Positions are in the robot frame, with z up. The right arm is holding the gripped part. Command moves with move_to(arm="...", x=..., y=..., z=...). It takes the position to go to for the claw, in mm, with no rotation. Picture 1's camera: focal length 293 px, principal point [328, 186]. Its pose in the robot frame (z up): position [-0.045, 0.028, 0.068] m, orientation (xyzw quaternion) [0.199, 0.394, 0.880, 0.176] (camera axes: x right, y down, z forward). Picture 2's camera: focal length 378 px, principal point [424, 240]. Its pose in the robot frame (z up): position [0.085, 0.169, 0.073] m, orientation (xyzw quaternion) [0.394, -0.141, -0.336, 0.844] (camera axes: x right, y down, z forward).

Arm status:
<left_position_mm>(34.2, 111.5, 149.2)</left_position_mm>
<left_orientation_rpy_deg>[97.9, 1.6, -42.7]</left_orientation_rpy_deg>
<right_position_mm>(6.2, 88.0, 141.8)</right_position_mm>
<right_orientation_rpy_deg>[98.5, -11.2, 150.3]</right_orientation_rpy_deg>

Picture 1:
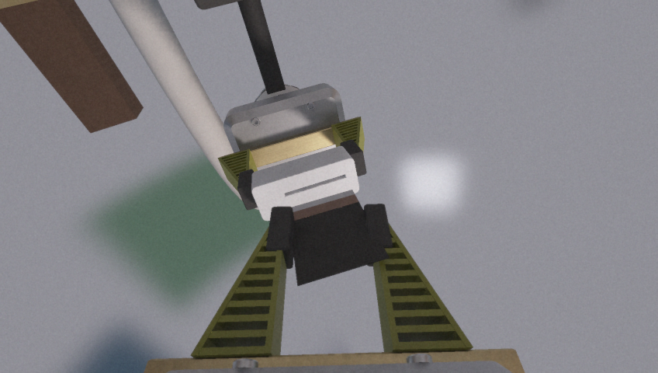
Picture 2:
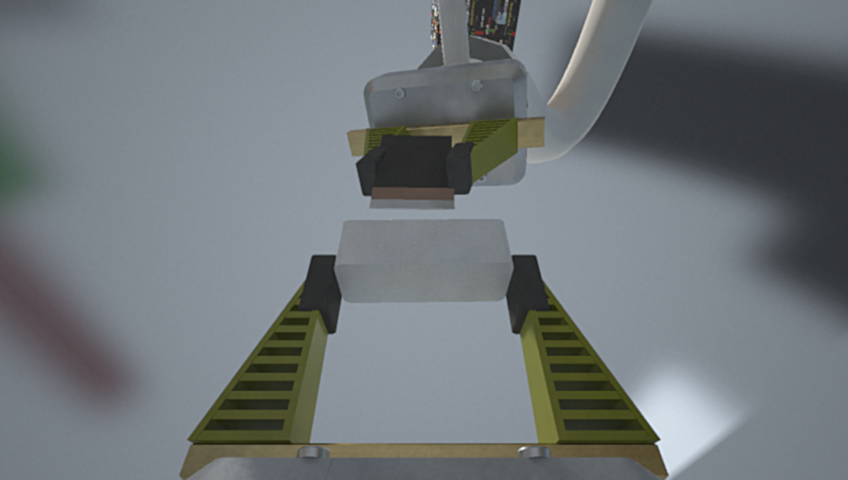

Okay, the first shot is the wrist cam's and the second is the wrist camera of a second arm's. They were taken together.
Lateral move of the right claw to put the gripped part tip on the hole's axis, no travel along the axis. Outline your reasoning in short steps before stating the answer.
Now at (6.2, 88.0, 141.8)
Move by (-0.2, 0.2, -0.1)
x: 6.2 - 0.2 = 6.0
y: 88.0 + 0.2 = 88.2
z: 141.8 - 0.1 = 141.7
=> move_to(arm="right", x=6.0, y=88.2, z=141.7)

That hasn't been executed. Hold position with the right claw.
move_to(arm="right", x=6.2, y=88.0, z=141.8)

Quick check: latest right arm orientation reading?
[98.5, -11.2, 150.3]
